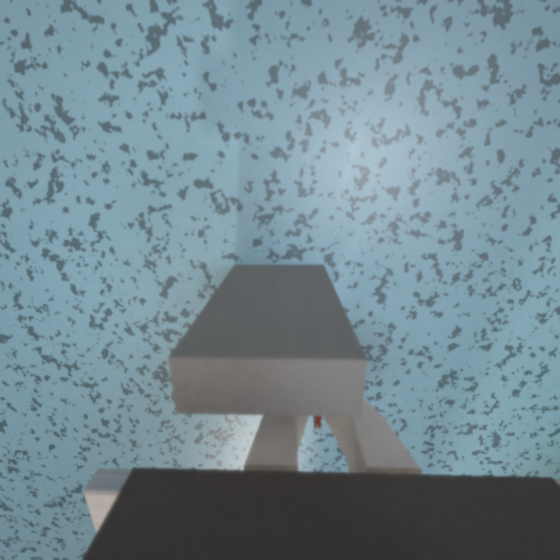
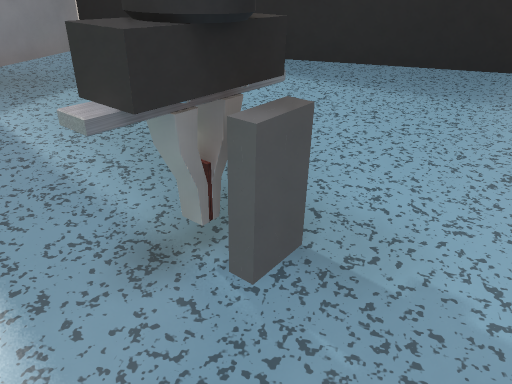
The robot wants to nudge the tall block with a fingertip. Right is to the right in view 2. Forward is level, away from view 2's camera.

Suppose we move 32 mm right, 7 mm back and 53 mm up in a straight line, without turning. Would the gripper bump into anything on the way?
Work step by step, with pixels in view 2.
Path of the gripper's tip: [201, 215] to [271, 113]
Height above the table: 19 mm to 72 mm
After 34 mm, a finger hits the tall block at [257, 106].
Answer: Yes.
